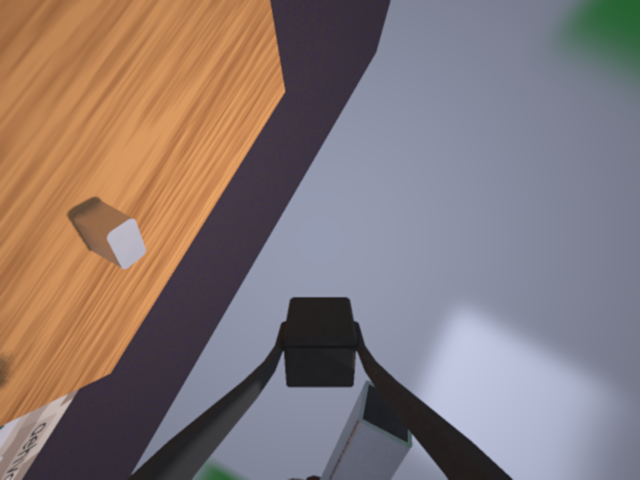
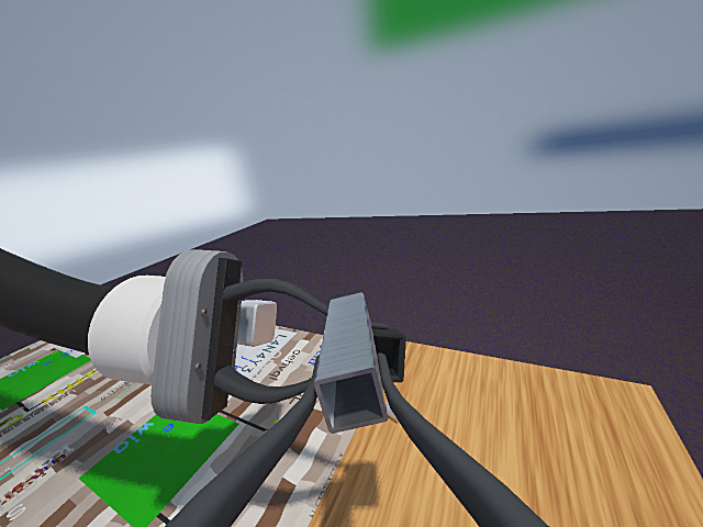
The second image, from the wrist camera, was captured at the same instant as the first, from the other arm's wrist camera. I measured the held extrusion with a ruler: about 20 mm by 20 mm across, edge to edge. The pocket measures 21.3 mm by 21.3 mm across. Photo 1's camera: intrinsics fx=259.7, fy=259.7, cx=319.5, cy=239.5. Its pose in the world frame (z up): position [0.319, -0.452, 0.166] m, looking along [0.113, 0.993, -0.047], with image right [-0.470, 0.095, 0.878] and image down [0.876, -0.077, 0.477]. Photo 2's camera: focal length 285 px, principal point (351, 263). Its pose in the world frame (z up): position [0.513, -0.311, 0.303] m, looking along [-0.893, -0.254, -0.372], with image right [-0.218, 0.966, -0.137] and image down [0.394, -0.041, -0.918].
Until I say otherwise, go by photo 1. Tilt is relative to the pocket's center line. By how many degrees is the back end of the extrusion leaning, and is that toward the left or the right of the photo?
15°, toward the left.
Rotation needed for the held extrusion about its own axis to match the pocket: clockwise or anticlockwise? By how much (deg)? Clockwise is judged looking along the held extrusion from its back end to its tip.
19 deg clockwise
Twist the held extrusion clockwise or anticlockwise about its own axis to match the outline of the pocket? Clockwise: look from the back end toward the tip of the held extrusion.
clockwise
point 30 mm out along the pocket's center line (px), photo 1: (320, 404)
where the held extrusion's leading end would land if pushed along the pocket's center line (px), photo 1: (387, 403)
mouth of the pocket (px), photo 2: (381, 357)
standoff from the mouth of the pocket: 3.9 mm
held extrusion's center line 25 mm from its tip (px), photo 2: (350, 330)
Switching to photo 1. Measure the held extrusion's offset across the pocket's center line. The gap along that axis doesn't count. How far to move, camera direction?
16.3 mm away from the camera.
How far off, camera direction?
16.3 mm too close to the camera.
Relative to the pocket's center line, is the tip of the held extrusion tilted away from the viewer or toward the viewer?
away
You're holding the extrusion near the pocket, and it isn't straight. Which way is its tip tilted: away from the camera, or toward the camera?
away
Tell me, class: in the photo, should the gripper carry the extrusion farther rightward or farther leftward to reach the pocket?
It should carry it farther leftward.
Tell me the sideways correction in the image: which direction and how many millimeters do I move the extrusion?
Left, 28.8 mm
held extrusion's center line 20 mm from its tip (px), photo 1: (369, 443)
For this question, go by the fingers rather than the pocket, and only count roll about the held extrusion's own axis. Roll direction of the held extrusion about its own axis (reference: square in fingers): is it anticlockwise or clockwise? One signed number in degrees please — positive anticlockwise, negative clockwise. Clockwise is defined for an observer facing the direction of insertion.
13
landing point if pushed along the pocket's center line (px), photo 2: (349, 311)
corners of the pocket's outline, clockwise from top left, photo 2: (365, 338), (400, 340), (398, 376), (362, 374)
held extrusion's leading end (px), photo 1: (386, 410)
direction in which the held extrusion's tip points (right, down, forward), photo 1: [0.27, -0.90, -0.35]
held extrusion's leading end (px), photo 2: (350, 312)
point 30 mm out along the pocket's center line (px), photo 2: (392, 373)
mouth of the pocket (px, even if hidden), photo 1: (320, 359)
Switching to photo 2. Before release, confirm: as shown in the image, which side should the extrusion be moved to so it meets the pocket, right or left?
Right
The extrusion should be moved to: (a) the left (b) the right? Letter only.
b
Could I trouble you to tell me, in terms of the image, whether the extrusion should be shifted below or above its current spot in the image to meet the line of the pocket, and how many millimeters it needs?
Below, 27.2 mm
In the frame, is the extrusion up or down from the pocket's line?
It's up from the line in the frame.
